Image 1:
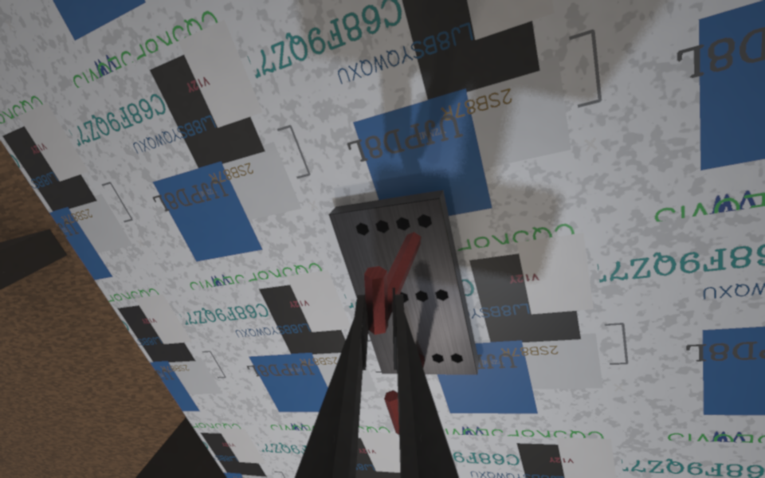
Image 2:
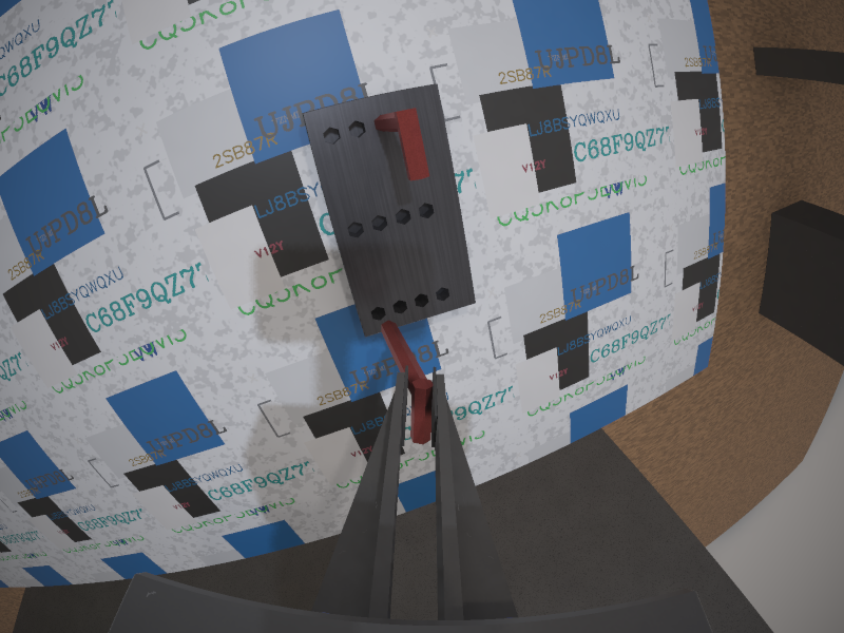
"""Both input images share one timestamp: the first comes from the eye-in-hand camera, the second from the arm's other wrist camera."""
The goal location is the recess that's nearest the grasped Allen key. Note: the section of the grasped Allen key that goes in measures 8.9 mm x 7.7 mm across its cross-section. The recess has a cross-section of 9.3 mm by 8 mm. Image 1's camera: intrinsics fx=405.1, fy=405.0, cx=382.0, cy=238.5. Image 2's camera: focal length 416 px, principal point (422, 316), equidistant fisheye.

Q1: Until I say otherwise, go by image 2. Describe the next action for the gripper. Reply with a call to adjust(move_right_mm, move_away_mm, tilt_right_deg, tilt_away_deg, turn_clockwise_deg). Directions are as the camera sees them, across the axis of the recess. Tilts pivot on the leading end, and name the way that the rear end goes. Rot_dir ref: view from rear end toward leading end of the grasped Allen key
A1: adjust(-2.2, 0.5, -2, 2, -14)
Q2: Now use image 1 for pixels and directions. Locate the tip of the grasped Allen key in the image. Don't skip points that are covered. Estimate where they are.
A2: (414, 238)
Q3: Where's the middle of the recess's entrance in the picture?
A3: (424, 221)
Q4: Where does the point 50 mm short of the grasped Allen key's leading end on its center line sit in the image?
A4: (388, 294)
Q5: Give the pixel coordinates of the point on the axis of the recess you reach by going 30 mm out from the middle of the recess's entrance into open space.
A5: (413, 245)
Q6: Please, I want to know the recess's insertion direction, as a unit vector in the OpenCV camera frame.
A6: [0.27, -0.45, 0.85]
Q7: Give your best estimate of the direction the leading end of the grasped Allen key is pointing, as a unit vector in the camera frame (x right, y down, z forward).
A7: [0.29, -0.49, 0.82]
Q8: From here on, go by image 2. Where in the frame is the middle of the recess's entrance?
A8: (378, 313)
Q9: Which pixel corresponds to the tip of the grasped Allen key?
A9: (388, 327)
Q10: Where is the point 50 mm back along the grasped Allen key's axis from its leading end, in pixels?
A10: (412, 373)
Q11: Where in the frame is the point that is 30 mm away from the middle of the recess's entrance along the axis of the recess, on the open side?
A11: (388, 337)
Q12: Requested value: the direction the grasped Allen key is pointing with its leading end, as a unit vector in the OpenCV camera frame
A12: [-0.28, -0.37, 0.89]
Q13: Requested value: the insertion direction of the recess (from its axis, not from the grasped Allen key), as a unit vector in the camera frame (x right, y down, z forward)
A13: [-0.26, -0.42, 0.87]
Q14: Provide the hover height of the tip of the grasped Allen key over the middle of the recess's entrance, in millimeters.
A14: 20.5 mm
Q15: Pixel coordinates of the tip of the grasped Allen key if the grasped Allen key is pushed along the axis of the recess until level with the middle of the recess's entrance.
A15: (381, 311)
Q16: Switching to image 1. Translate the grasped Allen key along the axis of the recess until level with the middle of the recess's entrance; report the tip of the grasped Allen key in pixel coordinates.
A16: (421, 222)
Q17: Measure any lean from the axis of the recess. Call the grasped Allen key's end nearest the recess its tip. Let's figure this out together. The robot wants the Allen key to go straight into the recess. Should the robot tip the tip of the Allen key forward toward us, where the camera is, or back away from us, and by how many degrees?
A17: Back away from us, 3 degrees.
